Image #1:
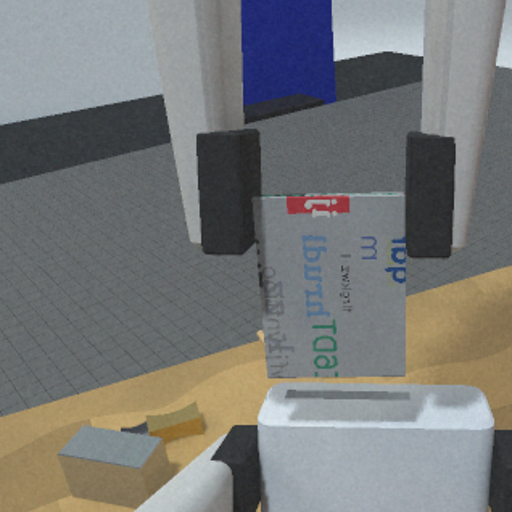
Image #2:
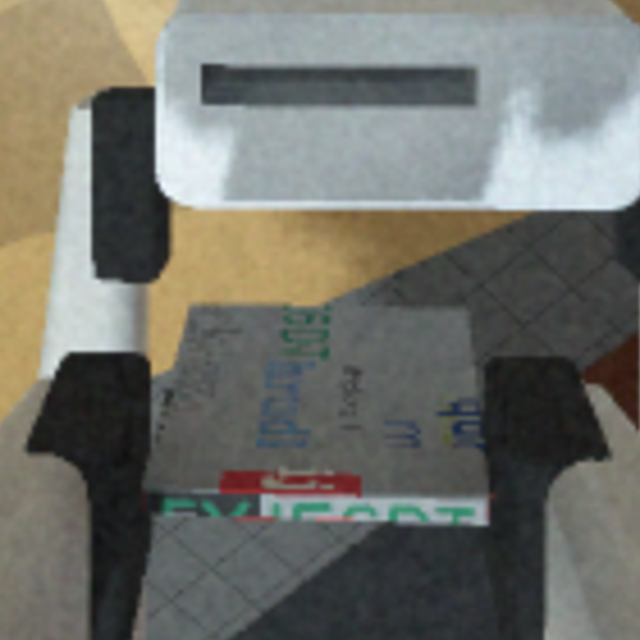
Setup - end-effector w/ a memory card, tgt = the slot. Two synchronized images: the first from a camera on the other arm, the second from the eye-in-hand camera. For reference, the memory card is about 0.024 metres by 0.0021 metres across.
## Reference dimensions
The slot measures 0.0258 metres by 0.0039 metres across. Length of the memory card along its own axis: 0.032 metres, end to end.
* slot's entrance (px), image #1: (348, 395)
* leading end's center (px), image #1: (337, 375)
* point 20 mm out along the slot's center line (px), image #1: (348, 303)
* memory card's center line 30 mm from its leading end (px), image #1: (329, 207)
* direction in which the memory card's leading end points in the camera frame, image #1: [0.02, 0.95, 0.32]
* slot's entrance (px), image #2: (338, 86)
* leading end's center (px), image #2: (328, 316)
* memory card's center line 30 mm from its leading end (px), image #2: (315, 492)
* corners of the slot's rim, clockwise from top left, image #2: (200, 65), (478, 66), (477, 107), (200, 106)
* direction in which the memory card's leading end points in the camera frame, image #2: [0.06, -0.18, 0.98]
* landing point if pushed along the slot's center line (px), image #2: (327, 272)
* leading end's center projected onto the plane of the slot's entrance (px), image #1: (337, 439)

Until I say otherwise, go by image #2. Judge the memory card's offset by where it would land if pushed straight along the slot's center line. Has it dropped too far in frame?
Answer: Yes

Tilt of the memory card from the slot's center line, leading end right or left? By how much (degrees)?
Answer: right, 2 degrees

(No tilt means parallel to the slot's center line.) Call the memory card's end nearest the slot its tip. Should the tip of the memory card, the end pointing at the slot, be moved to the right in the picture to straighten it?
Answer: No

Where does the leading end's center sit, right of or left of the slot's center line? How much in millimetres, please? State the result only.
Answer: left, 1 mm

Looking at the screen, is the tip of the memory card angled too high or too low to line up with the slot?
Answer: Too high

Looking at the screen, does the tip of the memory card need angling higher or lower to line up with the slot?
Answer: Lower

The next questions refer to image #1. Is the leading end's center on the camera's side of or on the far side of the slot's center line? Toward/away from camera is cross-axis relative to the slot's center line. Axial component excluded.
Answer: camera's side

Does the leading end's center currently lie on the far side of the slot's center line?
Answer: no
